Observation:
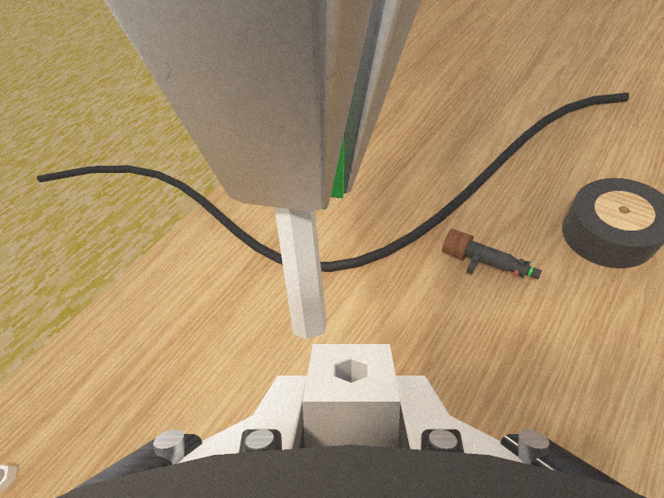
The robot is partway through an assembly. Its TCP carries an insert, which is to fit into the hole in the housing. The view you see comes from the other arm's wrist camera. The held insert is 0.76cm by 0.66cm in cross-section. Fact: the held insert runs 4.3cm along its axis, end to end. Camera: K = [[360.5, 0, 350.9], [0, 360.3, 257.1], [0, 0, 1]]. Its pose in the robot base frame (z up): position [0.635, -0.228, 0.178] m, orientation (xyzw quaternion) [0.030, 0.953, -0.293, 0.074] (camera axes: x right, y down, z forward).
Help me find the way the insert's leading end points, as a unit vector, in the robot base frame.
[0.07, 0.56, -0.82]

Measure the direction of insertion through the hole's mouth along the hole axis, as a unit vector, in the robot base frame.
[0.14, 0.59, -0.79]

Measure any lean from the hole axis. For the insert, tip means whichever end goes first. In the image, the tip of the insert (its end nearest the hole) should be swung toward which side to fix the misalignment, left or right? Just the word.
left

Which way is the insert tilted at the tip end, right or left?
Right

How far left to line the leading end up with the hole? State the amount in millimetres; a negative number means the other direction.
-8

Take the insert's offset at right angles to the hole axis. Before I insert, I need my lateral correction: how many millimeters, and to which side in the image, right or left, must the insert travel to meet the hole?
8 mm, right

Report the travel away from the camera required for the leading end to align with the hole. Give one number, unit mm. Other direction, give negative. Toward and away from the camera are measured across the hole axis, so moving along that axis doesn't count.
-5

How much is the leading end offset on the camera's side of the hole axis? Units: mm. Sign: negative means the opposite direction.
-5

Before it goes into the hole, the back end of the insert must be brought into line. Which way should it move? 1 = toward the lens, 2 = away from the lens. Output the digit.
2

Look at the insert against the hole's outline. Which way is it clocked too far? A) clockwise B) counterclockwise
A

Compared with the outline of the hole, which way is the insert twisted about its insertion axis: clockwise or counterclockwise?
It's twisted clockwise.

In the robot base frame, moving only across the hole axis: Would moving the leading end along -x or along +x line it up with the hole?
-x
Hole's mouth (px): [351, 369]
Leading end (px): [310, 328]
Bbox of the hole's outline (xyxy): [334, 358, 368, 380]
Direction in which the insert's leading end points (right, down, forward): [0.07, 0.93, 0.36]
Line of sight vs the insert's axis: 58 degrees
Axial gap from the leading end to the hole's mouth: 7 mm
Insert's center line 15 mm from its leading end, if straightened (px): [307, 262]
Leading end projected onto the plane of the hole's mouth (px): [311, 357]
